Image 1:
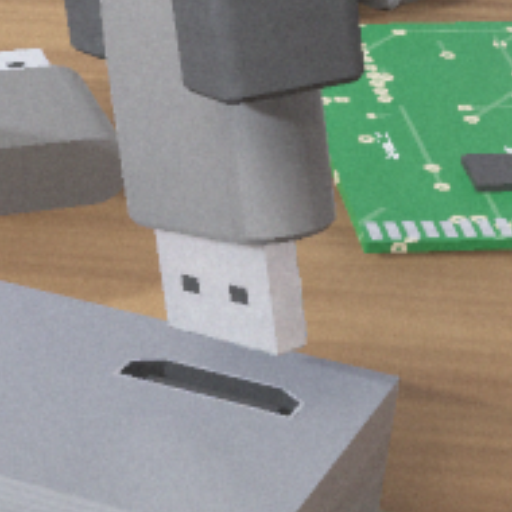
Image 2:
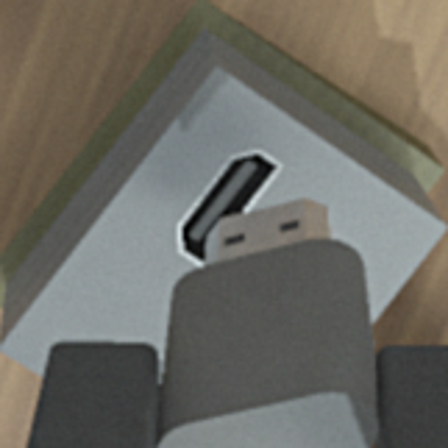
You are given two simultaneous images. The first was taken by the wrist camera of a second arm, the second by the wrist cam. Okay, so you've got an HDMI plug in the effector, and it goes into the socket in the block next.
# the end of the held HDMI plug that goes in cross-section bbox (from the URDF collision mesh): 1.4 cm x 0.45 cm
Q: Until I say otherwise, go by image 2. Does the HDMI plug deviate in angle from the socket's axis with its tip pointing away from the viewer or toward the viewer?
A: toward
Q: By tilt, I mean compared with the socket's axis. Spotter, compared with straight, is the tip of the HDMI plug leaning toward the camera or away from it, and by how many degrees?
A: Toward the camera, 9°
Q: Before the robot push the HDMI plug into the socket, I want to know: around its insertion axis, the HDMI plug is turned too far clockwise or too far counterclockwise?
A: Too far clockwise
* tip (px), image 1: (244, 334)
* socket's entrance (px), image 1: (212, 384)
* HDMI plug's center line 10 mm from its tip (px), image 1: (228, 210)
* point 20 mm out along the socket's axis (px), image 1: (242, 146)
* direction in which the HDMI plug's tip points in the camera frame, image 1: [0.15, 0.96, 0.26]
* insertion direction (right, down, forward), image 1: [-0.09, 0.93, 0.36]
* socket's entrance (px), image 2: (223, 203)
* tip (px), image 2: (268, 222)
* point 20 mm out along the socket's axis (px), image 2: (248, 299)
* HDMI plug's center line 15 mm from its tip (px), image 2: (267, 325)
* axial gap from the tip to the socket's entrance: 6.1 mm
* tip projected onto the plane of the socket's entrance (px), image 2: (259, 197)
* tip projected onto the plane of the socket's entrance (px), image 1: (235, 406)
